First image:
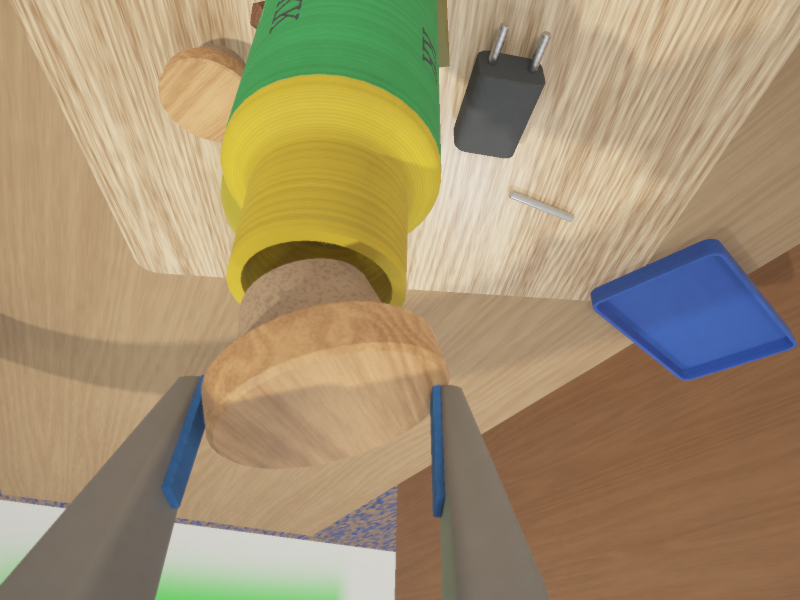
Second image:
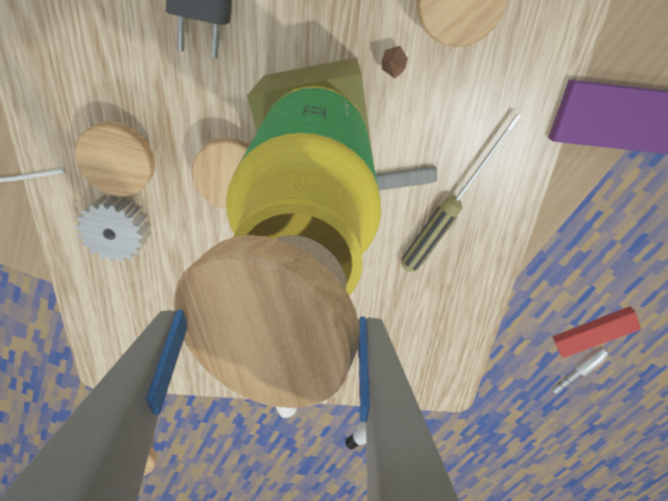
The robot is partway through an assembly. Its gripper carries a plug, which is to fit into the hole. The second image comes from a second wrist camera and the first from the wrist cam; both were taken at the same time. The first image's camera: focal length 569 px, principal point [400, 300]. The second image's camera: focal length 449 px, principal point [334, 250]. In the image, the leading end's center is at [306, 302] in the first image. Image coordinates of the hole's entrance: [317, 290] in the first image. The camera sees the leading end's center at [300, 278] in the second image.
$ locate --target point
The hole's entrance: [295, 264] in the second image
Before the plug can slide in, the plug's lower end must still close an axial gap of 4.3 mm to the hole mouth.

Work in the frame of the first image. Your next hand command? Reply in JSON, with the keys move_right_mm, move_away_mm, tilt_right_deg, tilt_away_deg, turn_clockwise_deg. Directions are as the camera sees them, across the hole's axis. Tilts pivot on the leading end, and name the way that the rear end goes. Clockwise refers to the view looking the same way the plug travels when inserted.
{"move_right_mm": 1.9, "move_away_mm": 1.3, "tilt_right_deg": -18, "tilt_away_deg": 4, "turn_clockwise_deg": 0}
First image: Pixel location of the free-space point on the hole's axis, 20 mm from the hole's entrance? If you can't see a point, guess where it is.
[306, 373]
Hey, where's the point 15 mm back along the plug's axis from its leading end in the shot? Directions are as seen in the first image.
[321, 362]
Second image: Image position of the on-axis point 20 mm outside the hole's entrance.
[288, 307]
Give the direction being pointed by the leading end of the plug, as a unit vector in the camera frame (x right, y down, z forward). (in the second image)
[0.32, -0.48, 0.82]
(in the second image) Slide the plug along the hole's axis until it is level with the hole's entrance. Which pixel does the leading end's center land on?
[301, 269]
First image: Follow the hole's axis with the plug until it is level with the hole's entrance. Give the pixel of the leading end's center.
[308, 285]
